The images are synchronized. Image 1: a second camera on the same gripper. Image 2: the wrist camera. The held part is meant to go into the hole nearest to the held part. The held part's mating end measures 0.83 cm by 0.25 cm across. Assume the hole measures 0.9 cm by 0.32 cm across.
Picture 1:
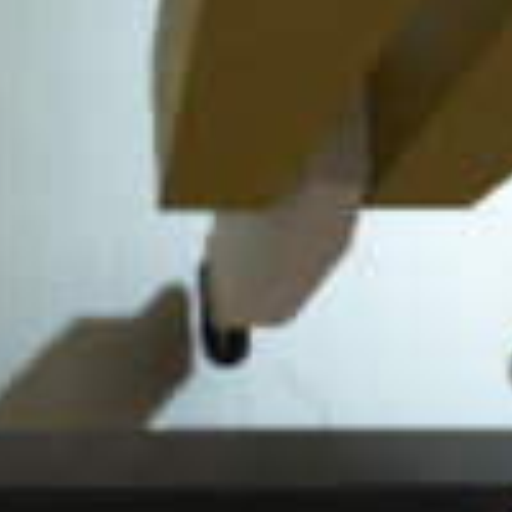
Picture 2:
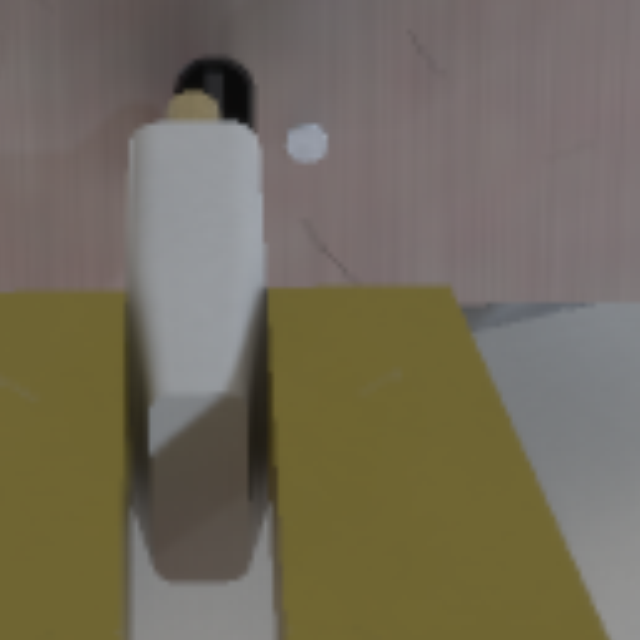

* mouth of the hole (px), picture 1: [224, 309]
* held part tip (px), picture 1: [222, 280]
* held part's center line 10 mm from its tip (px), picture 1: [263, 219]
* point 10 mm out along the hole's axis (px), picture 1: [264, 252]
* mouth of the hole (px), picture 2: [215, 142]
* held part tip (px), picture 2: [193, 163]
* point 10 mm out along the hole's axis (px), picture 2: [218, 258]
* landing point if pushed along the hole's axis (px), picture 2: [193, 126]
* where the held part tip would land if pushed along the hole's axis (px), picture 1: [210, 298]

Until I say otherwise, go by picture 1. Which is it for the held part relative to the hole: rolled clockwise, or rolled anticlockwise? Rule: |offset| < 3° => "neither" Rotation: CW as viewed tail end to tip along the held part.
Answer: neither

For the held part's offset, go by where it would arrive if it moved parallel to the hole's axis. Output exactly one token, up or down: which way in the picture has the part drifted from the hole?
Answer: up

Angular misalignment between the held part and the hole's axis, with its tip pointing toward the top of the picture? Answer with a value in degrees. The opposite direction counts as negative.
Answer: 0

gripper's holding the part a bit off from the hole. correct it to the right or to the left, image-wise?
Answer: to the right

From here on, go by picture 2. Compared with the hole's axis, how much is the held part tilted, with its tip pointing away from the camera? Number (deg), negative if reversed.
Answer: 0

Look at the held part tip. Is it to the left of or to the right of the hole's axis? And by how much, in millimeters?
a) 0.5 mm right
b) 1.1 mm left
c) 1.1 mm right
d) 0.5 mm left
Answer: b

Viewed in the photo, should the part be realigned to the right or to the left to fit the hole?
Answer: Right
